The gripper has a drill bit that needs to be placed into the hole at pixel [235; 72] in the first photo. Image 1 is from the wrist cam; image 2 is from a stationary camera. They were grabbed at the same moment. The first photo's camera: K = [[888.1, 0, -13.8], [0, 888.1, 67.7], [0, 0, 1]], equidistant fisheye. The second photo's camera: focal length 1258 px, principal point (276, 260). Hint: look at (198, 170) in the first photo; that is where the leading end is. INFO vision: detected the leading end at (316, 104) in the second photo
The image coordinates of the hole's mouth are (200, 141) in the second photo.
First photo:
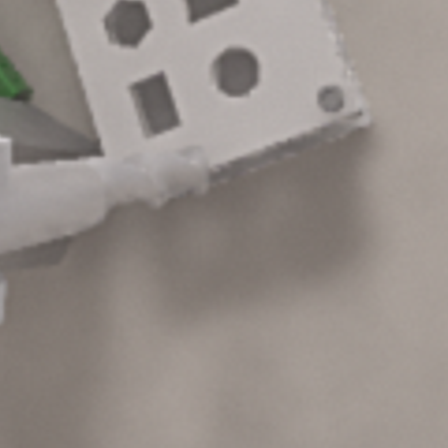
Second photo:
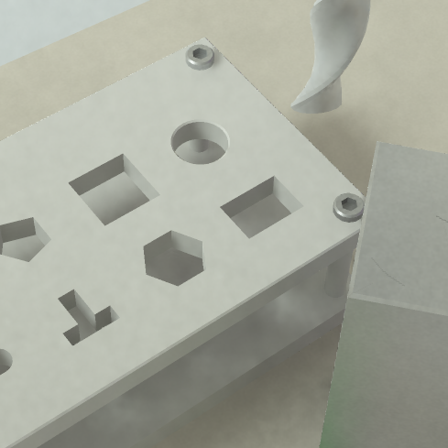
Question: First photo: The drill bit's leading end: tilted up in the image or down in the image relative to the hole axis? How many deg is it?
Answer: Up, 5°

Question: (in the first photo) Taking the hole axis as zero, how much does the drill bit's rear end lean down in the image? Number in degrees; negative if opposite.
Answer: 5

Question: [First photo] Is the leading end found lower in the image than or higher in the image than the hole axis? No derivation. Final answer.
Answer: Lower

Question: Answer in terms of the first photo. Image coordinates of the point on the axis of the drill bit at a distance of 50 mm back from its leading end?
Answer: (113, 188)

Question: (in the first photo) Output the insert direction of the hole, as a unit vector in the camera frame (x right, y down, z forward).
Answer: [0.50, 0.14, 0.86]

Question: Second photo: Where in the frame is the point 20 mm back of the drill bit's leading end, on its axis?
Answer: (334, 35)

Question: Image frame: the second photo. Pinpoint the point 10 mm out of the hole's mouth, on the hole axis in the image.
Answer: (200, 110)

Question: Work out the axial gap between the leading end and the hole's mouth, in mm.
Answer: 11.2 mm

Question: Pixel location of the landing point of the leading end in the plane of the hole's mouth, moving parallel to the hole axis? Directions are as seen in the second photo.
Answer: (312, 138)

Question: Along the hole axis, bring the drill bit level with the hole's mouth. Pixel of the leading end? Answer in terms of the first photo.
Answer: (211, 172)

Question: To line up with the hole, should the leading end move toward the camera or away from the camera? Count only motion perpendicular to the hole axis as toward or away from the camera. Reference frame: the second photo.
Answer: Toward

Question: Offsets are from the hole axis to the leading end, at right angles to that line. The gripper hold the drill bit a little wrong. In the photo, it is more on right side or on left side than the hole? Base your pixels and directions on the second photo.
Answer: Right side

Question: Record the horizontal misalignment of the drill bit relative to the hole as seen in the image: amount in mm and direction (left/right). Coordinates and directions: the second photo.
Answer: 24.2 mm right

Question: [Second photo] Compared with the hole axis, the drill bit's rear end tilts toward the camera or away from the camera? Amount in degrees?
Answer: Away, 1°
